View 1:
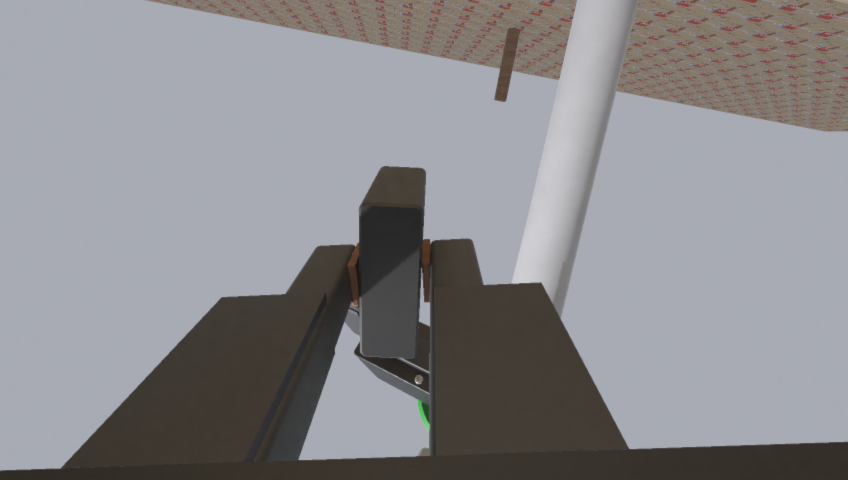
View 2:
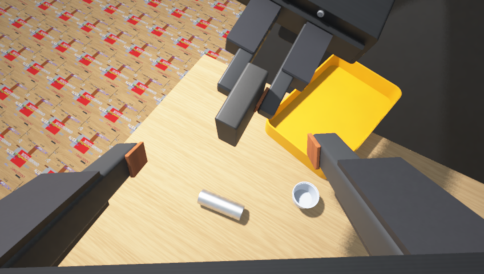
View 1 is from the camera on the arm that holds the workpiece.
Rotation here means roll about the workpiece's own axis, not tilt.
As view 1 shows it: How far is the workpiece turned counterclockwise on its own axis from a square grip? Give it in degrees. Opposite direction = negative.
-6

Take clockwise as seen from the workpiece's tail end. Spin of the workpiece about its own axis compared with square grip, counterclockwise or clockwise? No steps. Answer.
clockwise
